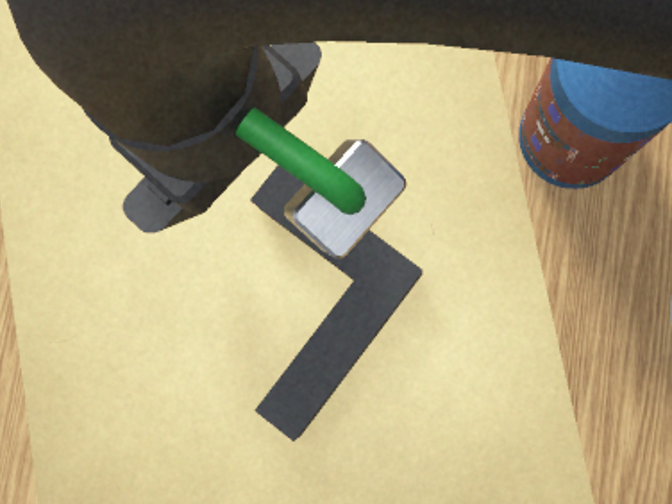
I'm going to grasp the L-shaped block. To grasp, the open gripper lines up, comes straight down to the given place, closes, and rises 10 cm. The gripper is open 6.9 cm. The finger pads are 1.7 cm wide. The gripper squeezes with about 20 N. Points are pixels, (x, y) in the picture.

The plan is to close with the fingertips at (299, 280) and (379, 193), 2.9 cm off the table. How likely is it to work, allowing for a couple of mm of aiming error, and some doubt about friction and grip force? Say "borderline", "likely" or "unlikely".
likely
